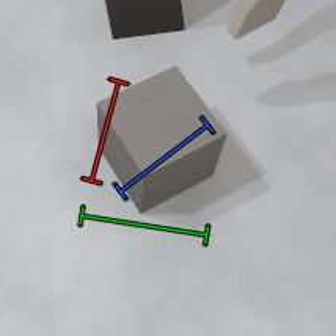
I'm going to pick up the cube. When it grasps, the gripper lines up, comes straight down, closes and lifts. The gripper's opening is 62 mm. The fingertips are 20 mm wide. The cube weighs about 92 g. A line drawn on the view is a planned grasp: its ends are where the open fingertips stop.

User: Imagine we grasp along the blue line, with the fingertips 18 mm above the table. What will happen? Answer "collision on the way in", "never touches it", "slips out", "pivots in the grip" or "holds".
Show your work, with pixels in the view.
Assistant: Open fingertips: (120, 191) and (207, 125)
Way in: clear.
The fingers overlap it by 29 mm from their tips.
Width at the pads: 50 mm
Once gripped, the pads press on it about 10° from head-on.
Weight: about 92 g
Center of mass: (157, 141), 8 mm horizontally from the middle of where it's gripped
The pads can hold that.
Answer: holds
